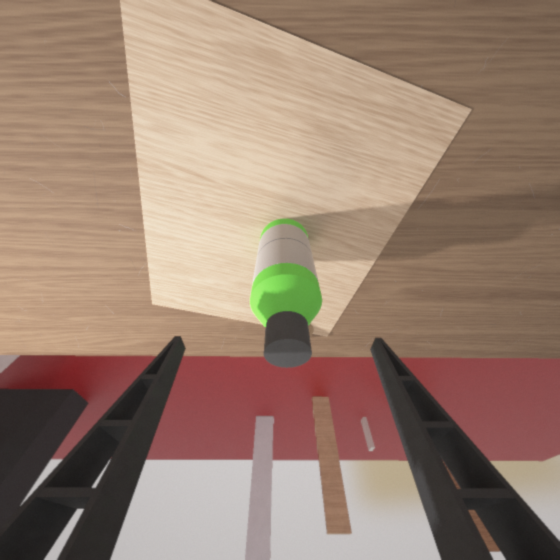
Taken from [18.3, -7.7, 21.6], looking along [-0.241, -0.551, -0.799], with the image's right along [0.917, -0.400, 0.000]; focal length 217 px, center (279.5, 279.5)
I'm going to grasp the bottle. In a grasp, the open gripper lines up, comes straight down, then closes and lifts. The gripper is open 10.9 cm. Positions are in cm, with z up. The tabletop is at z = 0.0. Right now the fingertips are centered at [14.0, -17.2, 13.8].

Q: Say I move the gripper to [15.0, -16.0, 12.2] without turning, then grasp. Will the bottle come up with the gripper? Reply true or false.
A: false
